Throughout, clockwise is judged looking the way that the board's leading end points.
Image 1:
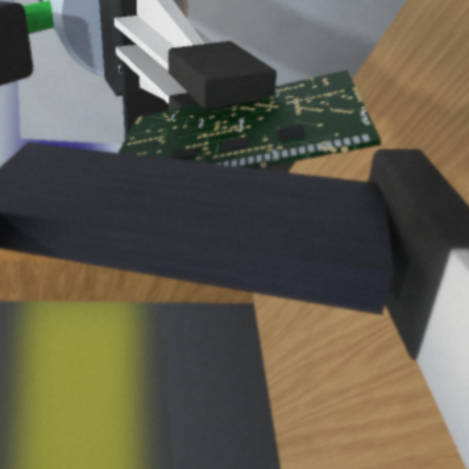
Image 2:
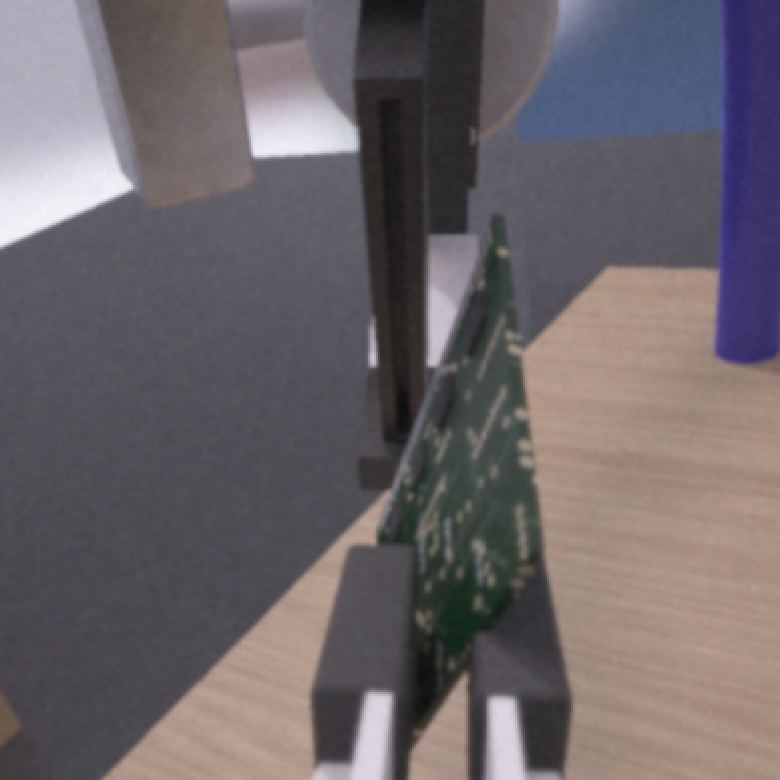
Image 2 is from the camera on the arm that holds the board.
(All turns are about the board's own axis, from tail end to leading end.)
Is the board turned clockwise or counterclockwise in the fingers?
clockwise
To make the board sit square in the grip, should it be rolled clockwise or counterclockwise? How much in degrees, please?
counterclockwise, 16 degrees
